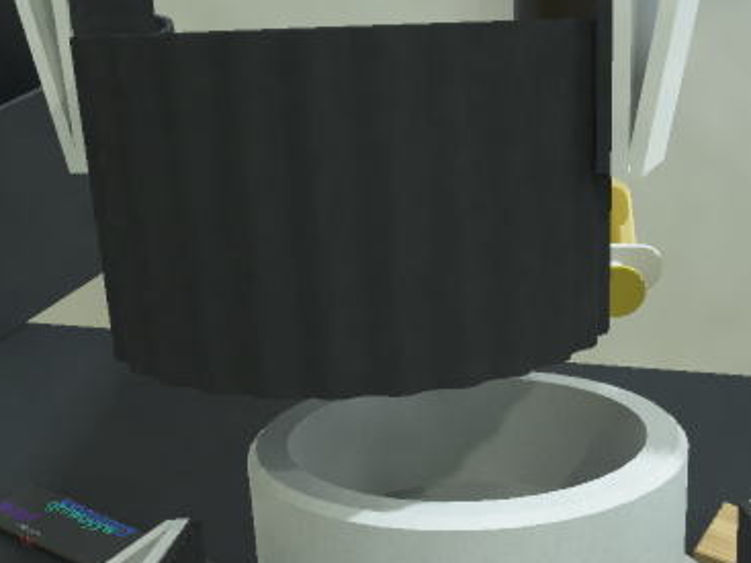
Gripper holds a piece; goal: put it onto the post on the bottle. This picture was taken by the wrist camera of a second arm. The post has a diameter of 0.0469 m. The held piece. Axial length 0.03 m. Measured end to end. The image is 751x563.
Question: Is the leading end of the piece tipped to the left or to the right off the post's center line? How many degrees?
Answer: 0°

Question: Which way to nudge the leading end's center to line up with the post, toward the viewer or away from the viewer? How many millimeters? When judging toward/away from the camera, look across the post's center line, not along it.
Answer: Toward, 4.4 mm
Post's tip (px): [466, 430]
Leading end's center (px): [364, 323]
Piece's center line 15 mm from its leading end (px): [355, 181]
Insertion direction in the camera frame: [0.03, 0.94, 0.35]
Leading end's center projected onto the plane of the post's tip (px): [370, 421]
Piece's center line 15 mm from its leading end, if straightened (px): [355, 181]
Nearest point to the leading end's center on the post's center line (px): [463, 329]
